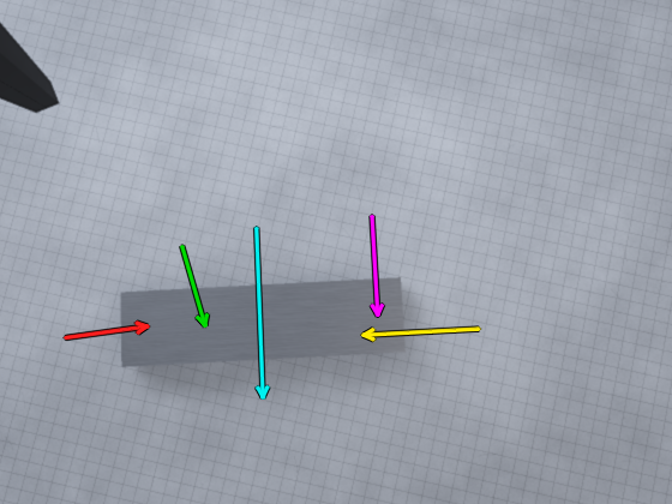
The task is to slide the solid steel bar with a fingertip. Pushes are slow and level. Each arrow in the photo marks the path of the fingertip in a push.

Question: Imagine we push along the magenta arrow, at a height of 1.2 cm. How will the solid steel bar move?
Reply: It slides, and turns clockwise by about 15° (seen from above).
